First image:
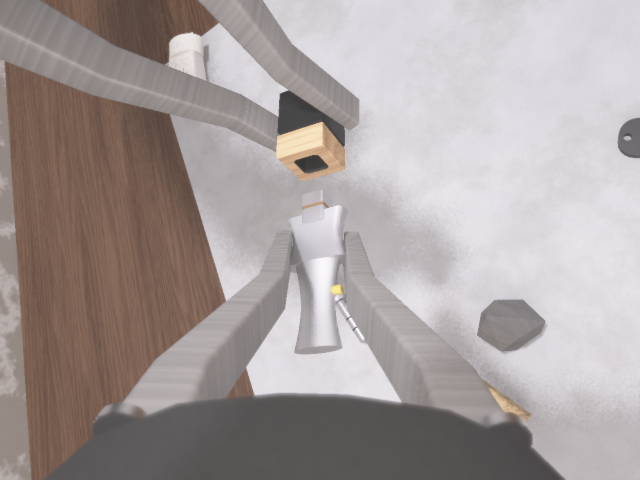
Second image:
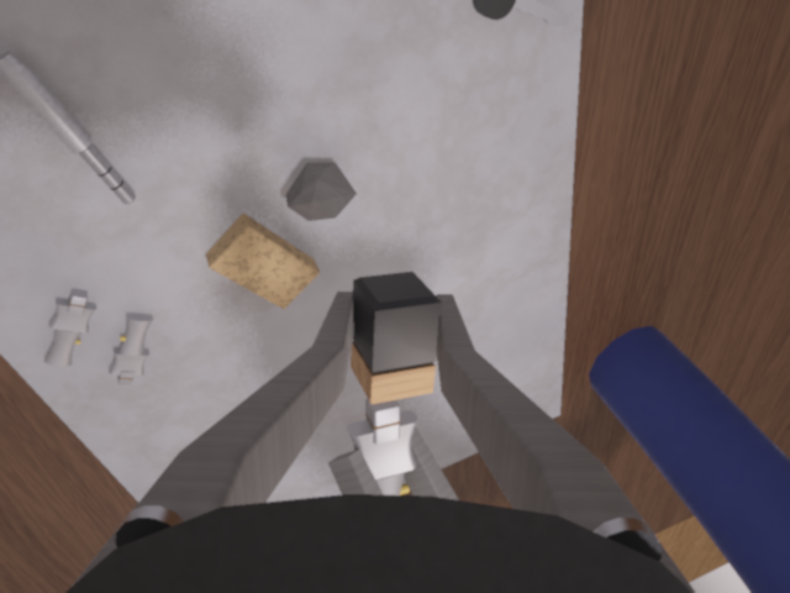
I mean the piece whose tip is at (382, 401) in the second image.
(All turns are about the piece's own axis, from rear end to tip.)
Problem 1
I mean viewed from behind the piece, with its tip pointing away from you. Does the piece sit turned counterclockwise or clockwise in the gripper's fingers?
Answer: Counterclockwise
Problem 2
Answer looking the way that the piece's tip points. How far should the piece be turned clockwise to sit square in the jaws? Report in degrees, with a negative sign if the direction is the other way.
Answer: 28
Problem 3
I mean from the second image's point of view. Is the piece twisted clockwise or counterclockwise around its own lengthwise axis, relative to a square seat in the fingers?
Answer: Clockwise
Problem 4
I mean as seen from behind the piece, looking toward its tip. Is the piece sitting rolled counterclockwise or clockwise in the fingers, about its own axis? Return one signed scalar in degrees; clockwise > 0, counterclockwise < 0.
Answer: -28
